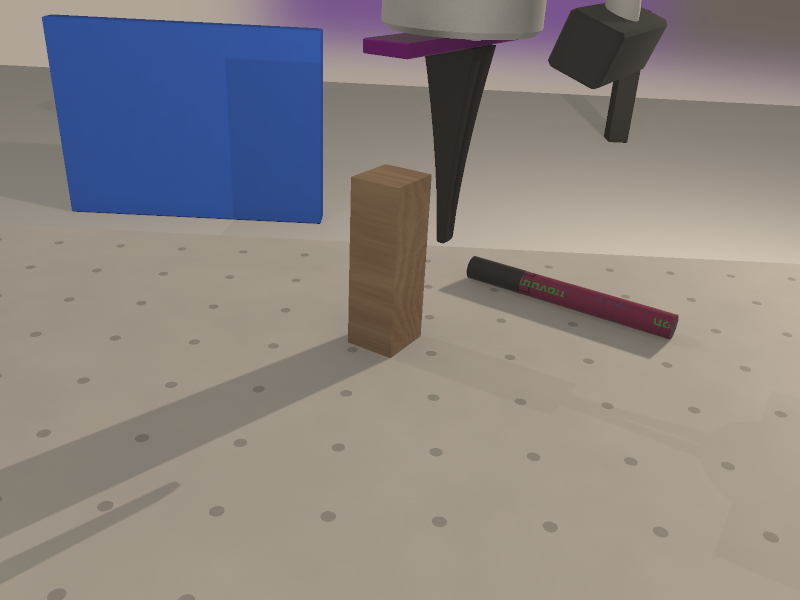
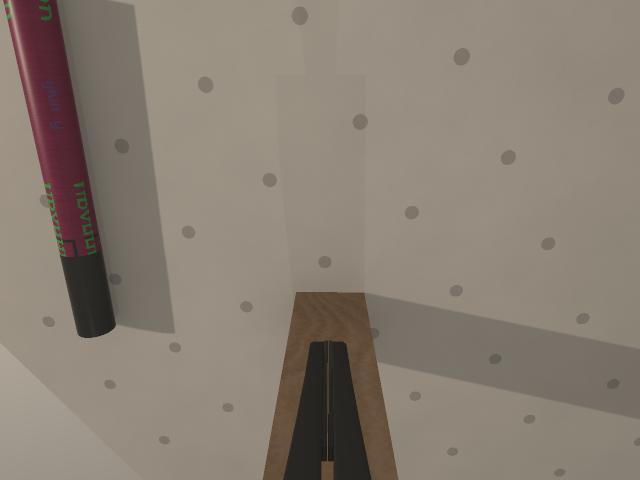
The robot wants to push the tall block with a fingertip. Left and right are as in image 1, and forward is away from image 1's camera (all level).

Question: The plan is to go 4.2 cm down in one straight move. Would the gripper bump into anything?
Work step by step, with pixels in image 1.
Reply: Path of the gripper's tip: (444, 240) to (438, 312)
Height above the table: 7.1 cm to 2.8 cm
Nothing is in the way.
Answer: No
